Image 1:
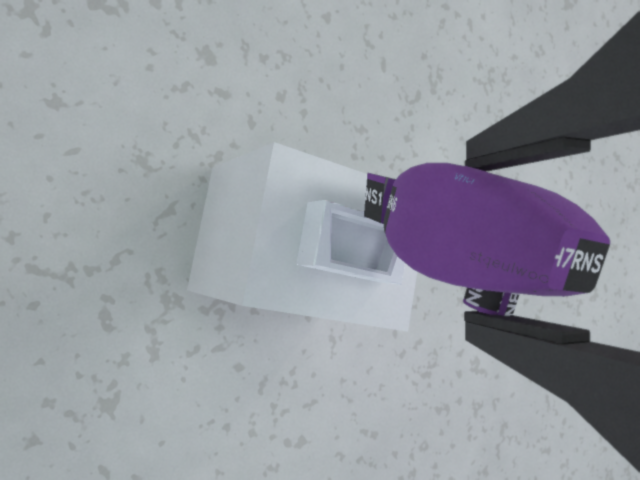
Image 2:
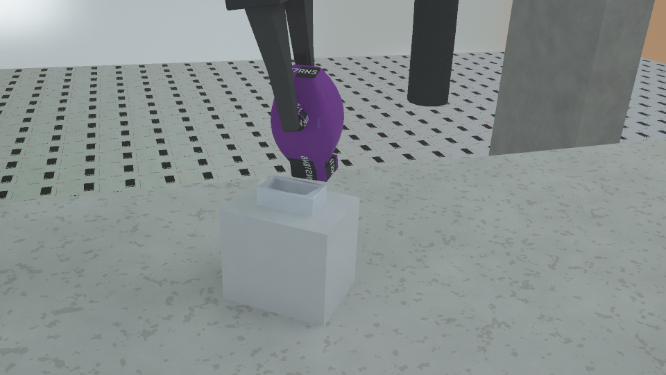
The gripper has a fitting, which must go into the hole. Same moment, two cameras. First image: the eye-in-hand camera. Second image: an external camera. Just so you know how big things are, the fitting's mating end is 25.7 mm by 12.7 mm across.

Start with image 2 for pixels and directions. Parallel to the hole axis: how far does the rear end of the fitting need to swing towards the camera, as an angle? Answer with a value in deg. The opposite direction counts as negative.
-15

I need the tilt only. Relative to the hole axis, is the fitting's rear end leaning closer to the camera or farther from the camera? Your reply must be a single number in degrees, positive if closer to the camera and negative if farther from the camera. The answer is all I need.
15

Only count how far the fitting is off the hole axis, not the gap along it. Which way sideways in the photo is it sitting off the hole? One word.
right

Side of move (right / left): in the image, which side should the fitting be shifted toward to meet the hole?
Left

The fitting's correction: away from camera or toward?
Toward the camera.

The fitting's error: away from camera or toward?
Away from the camera.

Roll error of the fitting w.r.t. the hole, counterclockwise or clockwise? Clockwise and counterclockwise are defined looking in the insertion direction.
counterclockwise

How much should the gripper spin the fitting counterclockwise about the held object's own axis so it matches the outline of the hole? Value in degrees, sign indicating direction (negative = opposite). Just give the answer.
-5

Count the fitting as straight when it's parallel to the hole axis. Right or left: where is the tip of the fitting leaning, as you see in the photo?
right

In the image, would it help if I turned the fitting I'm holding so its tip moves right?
No
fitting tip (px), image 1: [395, 200]
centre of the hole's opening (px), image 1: [365, 244]
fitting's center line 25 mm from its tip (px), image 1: [450, 218]
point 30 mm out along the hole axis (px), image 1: [436, 244]
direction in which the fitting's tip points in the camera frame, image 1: [-0.45, -0.26, 0.85]
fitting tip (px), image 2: [312, 172]
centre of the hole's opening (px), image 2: [292, 185]
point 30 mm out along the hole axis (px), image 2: [292, 133]
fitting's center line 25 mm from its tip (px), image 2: [309, 135]
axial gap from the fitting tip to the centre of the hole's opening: 3 mm
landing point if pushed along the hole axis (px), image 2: [312, 178]
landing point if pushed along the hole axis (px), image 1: [388, 201]
